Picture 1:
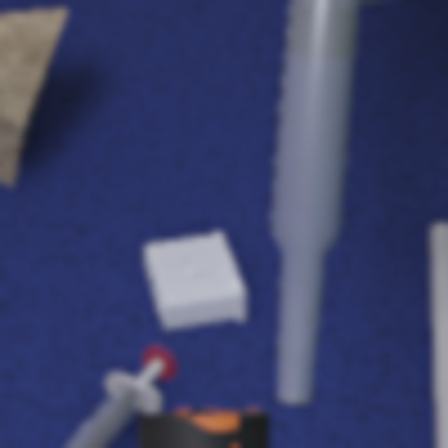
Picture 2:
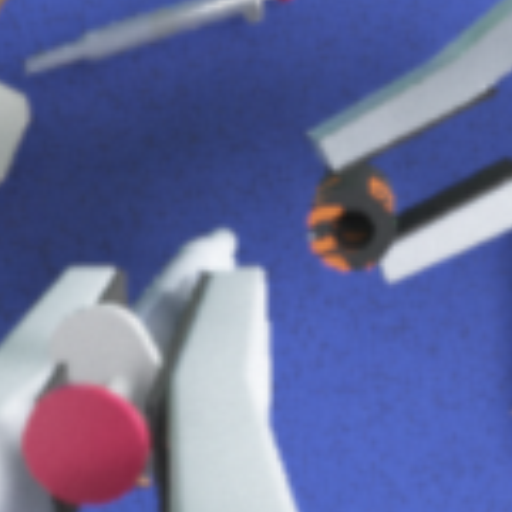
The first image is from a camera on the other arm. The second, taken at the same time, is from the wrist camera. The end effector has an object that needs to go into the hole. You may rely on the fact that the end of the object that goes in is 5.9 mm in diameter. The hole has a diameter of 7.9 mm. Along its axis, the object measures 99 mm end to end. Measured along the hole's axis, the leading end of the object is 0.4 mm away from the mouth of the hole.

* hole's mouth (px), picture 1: (204, 413)
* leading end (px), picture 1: (294, 400)
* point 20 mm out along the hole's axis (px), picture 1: (202, 240)
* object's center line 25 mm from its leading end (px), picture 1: (307, 213)
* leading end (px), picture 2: (221, 242)
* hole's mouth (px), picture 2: (352, 230)
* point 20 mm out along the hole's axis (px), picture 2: (350, 264)
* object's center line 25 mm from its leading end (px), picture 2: (201, 272)
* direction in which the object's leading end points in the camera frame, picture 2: [-0.02, -0.09, 1.00]
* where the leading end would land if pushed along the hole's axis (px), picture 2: (222, 241)
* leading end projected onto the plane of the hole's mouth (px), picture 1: (294, 403)
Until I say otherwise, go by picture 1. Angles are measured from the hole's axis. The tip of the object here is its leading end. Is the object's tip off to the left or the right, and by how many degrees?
The left, 5°
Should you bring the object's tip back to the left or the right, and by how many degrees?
The right, 5°
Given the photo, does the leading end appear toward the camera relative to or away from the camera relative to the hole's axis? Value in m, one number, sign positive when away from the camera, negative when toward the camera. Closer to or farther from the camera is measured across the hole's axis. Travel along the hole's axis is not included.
0.0201
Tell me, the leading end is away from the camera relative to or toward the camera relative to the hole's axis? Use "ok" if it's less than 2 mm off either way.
away
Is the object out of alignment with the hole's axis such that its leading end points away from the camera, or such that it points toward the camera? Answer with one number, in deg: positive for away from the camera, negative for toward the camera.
4
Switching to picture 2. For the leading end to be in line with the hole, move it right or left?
right
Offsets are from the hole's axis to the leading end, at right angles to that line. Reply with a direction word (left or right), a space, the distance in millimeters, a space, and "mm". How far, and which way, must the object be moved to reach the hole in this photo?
right 21.5 mm
